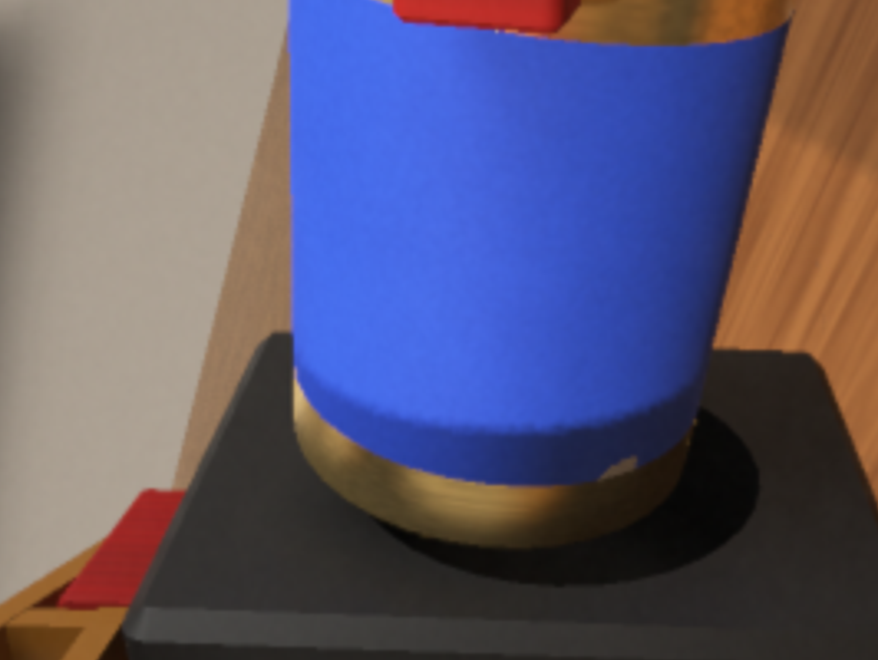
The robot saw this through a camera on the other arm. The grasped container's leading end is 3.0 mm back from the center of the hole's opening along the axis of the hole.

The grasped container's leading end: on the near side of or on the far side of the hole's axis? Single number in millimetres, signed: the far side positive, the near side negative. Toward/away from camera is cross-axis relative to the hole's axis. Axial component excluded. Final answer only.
0.8

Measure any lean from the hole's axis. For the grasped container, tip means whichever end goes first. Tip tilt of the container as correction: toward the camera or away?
As correction, the tip should be tilted 4° toward the camera.

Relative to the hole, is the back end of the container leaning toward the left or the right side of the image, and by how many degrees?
Toward the right side, 5 degrees

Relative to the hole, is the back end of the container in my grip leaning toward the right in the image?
Yes

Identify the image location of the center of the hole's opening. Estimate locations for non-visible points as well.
(557, 462)

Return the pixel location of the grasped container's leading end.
(491, 435)

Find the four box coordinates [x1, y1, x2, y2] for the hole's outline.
[353, 368, 759, 586]

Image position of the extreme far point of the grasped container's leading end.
(498, 346)

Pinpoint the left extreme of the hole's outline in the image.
(354, 456)

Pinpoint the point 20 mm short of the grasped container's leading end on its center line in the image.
(509, 285)

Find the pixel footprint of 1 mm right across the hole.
8.3

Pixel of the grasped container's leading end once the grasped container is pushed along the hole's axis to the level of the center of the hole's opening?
(491, 456)

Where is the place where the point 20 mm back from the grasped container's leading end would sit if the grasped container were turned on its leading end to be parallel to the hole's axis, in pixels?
(493, 279)
